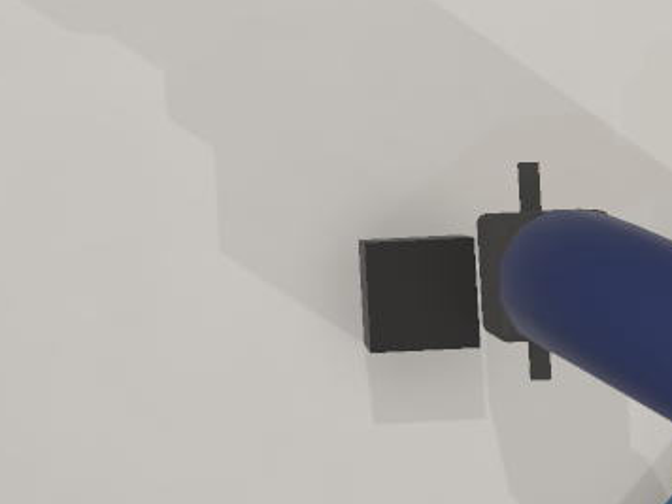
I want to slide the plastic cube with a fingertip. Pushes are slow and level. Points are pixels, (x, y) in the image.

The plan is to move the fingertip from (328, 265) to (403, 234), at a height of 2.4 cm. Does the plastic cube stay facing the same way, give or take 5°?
No
